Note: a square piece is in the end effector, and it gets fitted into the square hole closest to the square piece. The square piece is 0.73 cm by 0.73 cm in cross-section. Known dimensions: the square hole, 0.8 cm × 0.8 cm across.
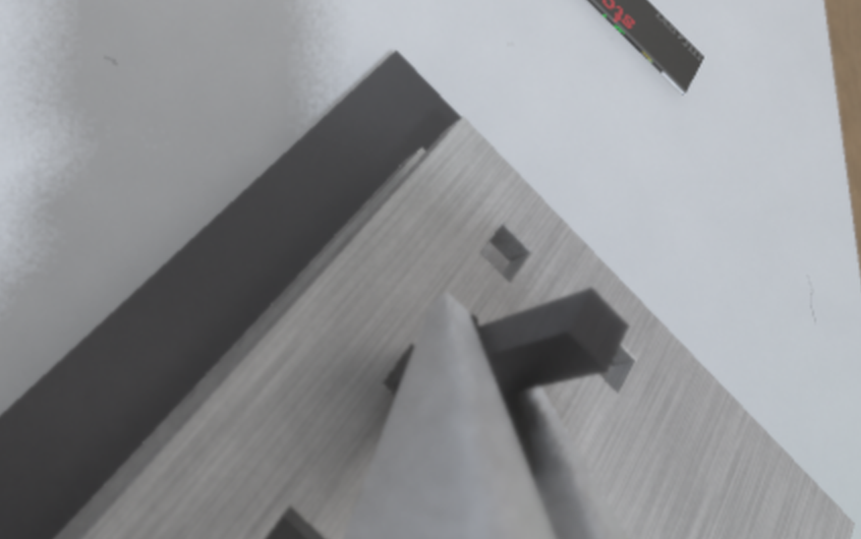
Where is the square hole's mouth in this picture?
(414, 380)
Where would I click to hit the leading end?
(417, 380)
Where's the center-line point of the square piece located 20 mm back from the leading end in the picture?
(482, 361)
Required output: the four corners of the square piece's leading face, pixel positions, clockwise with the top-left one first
(413, 347), (444, 377), (420, 413), (389, 383)
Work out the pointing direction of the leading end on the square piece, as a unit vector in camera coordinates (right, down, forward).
[-0.57, 0.40, 0.72]
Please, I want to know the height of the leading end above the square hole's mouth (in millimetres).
1.3
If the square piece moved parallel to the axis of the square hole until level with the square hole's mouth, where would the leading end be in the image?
(413, 381)
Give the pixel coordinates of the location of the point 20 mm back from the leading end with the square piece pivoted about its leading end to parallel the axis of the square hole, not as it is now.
(477, 362)
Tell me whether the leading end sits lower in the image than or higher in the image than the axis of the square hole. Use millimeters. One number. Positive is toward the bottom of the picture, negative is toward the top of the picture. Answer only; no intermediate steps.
0.2
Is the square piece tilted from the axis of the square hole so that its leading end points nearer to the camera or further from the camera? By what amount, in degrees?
2° nearer
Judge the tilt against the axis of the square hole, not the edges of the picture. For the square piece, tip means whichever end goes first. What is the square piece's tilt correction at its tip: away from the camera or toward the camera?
The tip needs 2° away from the camera.
